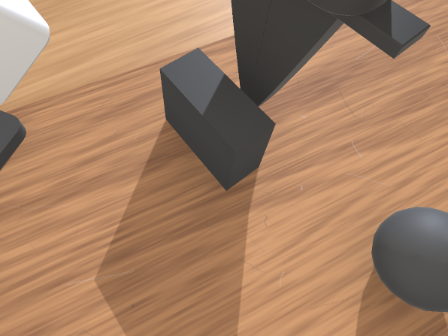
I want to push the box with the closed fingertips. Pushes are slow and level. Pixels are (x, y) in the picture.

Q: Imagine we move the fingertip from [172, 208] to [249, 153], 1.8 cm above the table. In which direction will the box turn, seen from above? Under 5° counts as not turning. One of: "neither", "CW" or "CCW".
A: CCW
